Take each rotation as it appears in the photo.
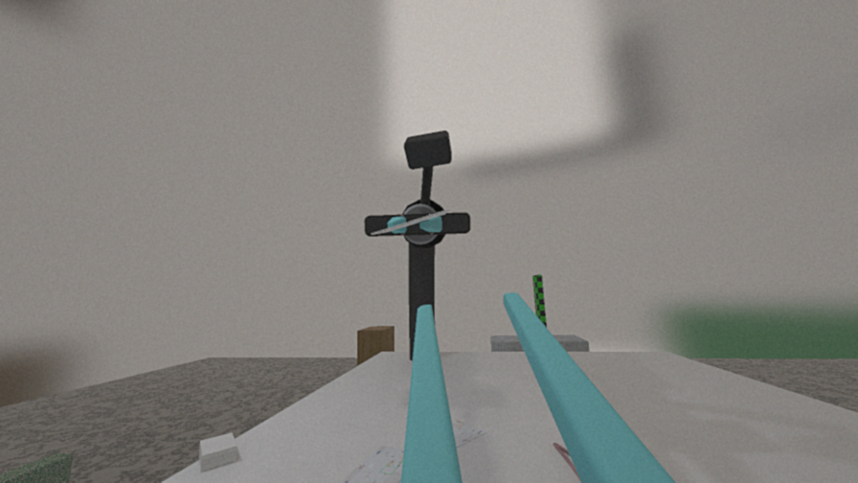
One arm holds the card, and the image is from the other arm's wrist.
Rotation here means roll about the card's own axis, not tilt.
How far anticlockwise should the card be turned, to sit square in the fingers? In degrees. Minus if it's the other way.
-15.5
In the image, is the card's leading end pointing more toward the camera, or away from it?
toward
